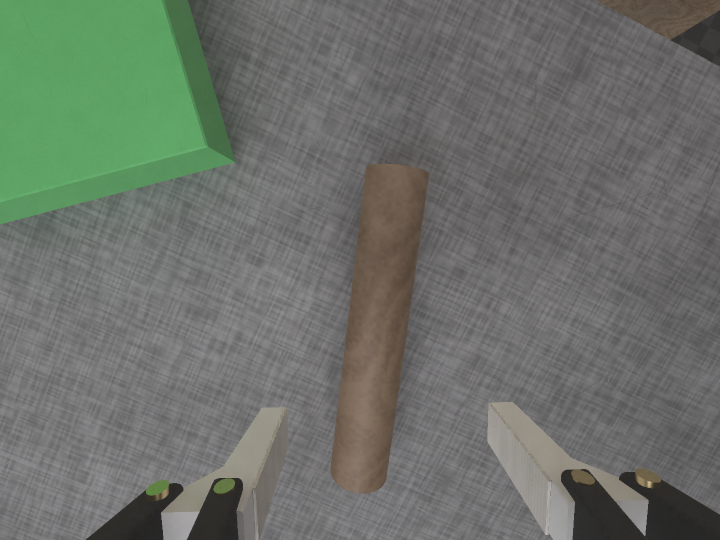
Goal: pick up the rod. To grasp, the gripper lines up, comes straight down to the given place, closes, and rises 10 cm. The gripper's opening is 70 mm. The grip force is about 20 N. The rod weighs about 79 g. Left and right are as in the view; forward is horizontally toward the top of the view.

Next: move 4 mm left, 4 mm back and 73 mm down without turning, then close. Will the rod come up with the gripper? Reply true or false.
true

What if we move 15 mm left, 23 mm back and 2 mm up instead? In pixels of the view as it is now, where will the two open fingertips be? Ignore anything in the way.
(244, 491) and (443, 486)

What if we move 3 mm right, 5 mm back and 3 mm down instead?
(299, 435) and (492, 430)

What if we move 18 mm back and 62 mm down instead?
(312, 390) and (441, 387)
